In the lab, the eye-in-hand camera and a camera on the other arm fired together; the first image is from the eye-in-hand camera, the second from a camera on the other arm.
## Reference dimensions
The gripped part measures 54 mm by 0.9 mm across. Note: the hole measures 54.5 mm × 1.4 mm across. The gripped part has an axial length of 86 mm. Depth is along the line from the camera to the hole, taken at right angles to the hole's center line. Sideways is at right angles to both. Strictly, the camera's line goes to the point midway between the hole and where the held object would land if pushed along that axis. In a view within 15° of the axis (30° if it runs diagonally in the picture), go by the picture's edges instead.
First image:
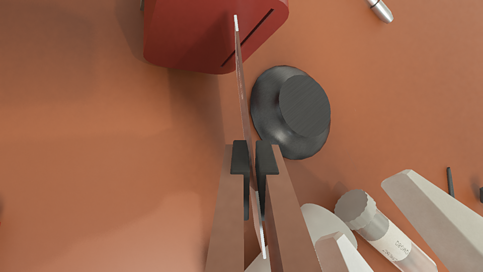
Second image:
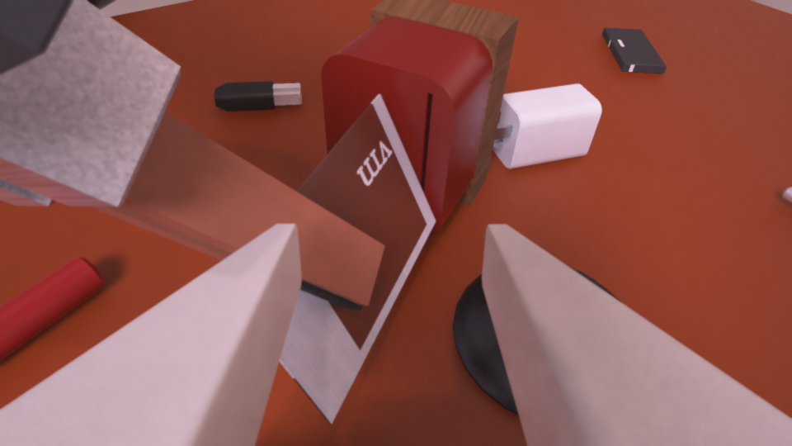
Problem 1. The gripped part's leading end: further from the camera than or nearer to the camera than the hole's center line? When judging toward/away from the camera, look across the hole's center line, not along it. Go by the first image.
Nearer

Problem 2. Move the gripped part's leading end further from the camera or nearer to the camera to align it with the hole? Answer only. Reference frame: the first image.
Further

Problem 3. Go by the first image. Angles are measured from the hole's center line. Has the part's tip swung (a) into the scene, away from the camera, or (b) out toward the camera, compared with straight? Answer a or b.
b

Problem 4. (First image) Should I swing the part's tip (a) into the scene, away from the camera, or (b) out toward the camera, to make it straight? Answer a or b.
a

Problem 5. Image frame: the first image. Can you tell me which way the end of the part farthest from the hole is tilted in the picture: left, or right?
Right

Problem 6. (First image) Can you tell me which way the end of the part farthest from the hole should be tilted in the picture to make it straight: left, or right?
Left

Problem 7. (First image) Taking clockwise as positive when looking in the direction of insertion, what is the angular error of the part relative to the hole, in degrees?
-25.6°

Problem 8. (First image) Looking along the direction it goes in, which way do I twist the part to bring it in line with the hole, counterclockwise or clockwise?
Twist it 25.6° clockwise.

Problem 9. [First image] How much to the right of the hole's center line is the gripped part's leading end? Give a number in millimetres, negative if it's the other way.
-3
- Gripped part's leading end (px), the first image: x=236, y=48
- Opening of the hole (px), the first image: x=242, y=43
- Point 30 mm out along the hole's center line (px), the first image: x=245, y=103
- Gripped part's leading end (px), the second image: x=409, y=162
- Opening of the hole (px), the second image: x=424, y=162
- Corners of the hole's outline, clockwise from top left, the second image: x=427, y=96, x=431, y=97, x=421, y=216, x=417, y=215
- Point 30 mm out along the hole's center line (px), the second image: x=384, y=212
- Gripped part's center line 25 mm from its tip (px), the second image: x=381, y=206
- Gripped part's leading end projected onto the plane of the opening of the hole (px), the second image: x=414, y=156
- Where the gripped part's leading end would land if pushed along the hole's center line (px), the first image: x=235, y=40

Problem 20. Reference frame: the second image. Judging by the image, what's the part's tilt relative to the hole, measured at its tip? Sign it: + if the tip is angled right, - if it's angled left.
-4.7°

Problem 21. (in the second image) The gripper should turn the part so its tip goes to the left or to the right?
So the tip goes to the right.
